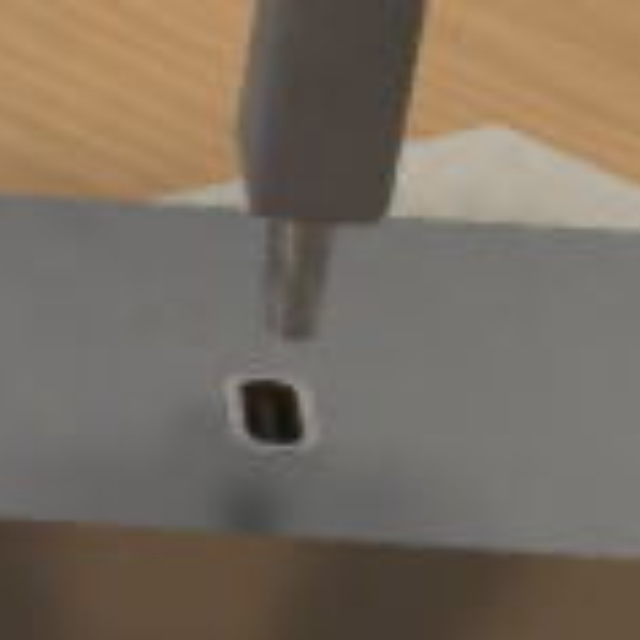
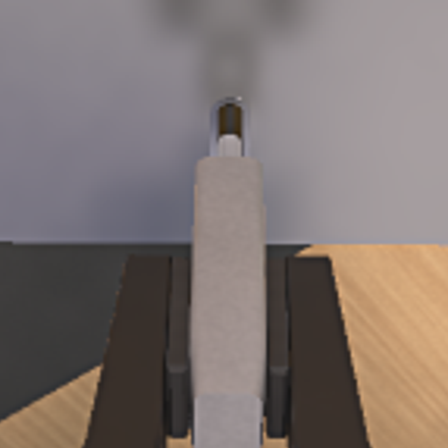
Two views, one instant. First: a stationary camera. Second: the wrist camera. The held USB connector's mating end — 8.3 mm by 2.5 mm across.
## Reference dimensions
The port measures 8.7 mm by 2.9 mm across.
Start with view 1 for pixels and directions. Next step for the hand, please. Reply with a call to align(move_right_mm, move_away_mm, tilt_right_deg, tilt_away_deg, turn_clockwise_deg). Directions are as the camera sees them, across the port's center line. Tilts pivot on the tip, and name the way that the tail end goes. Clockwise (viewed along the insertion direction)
align(0.0, 0.1, 0, 0, 0)

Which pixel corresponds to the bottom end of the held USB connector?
[287, 311]

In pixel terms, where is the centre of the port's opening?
[271, 412]

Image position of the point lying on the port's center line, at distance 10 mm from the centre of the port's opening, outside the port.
[302, 226]

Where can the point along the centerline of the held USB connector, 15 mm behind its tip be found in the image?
[336, 23]

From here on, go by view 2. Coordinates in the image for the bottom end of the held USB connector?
[229, 164]

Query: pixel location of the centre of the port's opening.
[230, 135]

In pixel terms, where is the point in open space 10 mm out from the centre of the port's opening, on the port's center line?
[229, 188]

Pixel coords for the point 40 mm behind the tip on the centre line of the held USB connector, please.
[227, 426]

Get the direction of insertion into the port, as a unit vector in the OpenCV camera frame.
[0.00, -0.64, 0.77]

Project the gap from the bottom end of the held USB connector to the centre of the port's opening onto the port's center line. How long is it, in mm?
5.5 mm

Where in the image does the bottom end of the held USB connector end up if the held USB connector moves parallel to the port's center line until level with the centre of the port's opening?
[229, 135]

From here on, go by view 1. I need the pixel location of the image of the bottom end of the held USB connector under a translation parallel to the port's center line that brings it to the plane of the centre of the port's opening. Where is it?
[270, 413]

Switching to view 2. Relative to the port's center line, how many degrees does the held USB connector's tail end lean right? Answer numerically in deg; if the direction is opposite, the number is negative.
0.0

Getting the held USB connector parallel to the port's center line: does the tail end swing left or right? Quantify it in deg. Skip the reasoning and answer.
0.0 degrees
